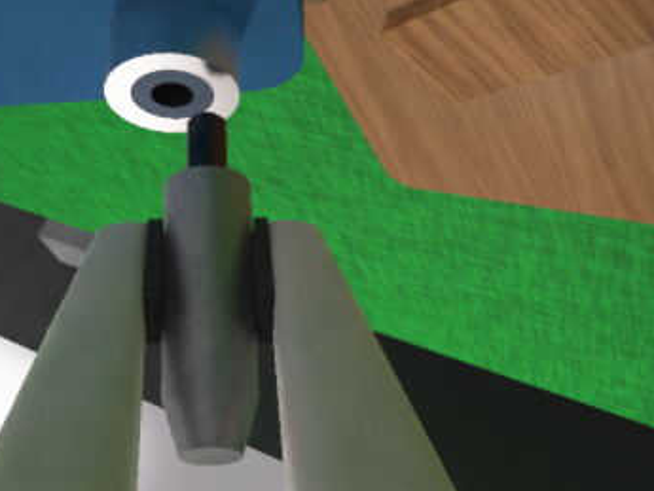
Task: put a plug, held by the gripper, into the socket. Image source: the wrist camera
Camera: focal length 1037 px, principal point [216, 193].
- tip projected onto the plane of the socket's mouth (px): [207, 97]
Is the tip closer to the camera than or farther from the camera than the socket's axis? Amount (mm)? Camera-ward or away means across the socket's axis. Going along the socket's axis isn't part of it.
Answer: farther, 0.2 mm
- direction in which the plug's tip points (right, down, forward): [-0.01, -0.87, 0.50]
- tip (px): [206, 119]
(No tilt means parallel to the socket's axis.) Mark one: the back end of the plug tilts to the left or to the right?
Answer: right
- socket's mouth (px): [172, 95]
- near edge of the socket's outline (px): [172, 82]
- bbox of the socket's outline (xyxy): [150, 82, 193, 107]
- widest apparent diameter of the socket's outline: 43 px
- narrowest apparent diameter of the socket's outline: 25 px
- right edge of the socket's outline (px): [193, 96]
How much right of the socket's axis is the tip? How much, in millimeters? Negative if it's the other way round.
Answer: 5.0
